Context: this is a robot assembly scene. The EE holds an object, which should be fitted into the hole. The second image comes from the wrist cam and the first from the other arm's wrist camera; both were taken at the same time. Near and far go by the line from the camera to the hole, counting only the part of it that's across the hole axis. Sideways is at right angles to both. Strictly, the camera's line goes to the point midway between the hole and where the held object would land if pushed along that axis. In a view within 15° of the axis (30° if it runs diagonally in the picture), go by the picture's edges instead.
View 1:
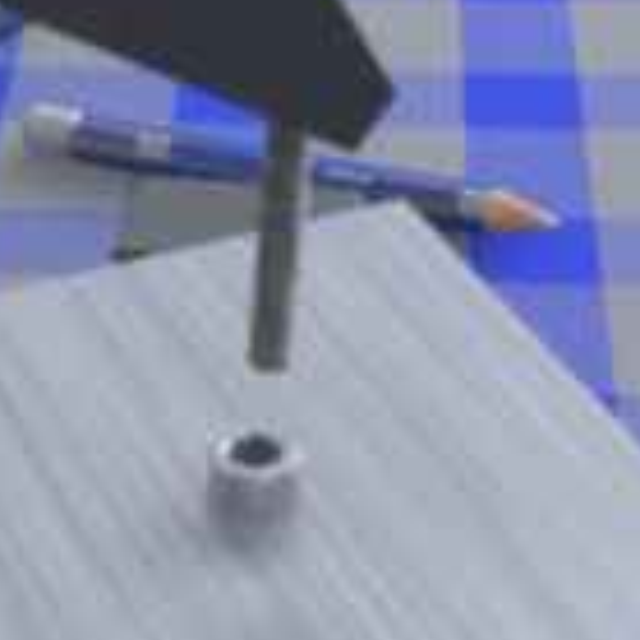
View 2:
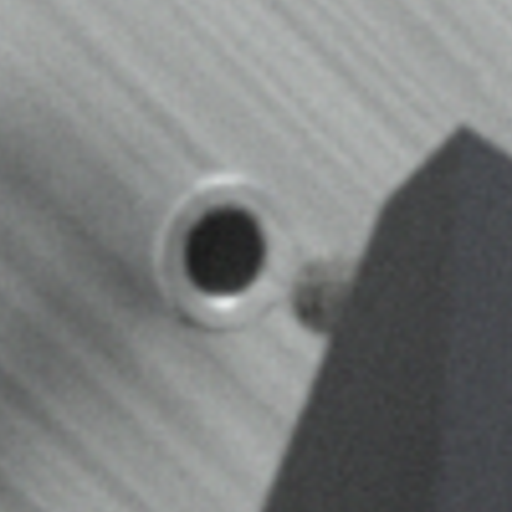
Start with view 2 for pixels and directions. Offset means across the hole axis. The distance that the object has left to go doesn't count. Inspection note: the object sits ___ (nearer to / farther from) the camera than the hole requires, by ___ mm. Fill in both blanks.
Farther from, 2.7 mm

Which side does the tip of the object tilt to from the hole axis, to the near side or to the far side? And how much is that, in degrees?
Unclear from this view: somewhere between 5° to the near side and 24° to the far side. A closer look or another angle would help.
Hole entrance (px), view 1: (254, 449)
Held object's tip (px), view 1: (269, 362)
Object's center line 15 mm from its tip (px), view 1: (281, 232)
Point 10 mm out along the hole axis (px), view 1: (254, 371)
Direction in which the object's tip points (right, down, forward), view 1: [-0.05, 0.80, 0.59]
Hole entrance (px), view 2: (227, 254)
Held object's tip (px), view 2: (322, 293)
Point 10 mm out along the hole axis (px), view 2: (275, 268)
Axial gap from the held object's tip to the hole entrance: 12.6 mm
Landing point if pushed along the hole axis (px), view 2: (259, 274)
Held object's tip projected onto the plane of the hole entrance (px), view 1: (268, 461)

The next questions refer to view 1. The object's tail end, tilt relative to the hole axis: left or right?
Right

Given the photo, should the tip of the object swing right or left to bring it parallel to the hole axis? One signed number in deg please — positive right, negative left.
4
